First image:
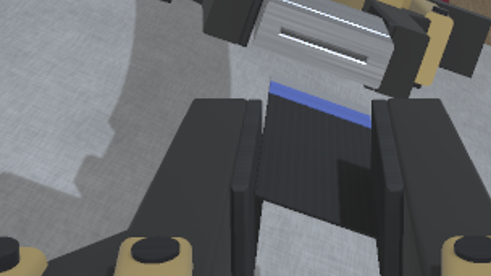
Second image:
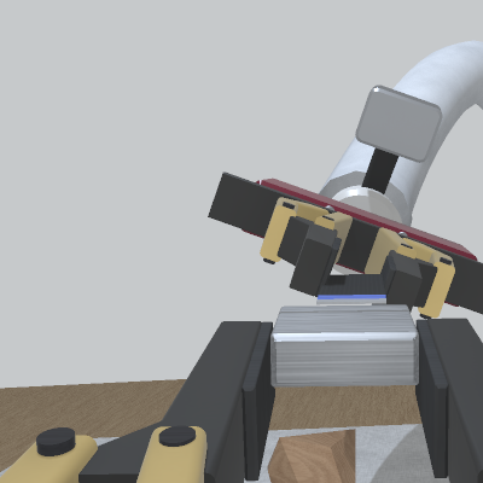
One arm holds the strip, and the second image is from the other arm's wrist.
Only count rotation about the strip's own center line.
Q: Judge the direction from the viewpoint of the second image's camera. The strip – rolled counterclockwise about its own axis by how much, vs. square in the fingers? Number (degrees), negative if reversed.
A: 20.4

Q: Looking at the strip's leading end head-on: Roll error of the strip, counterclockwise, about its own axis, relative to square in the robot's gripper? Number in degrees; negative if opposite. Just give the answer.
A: 20.4
